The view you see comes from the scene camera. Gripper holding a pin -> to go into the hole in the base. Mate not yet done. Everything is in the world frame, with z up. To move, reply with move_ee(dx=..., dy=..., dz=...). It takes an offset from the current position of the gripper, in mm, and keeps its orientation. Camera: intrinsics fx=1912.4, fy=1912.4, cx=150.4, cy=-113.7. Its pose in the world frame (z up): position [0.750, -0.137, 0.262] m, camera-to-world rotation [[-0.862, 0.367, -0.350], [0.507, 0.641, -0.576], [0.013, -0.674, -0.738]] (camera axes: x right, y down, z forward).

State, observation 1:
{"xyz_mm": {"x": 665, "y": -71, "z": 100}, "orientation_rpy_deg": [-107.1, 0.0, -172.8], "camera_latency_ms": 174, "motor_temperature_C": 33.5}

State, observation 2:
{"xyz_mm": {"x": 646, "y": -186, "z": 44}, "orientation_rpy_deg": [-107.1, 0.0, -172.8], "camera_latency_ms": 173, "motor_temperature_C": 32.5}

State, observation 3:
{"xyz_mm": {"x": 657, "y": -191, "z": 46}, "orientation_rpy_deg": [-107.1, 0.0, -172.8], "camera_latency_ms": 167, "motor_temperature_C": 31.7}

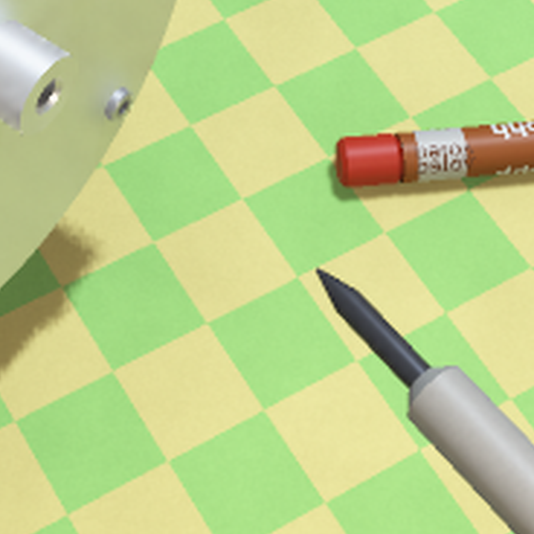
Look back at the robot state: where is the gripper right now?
{"x": 657, "y": -191, "z": 46}

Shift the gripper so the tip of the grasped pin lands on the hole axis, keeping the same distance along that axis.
move_ee(dx=0, dy=0, dz=1)

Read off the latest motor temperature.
31.7 C
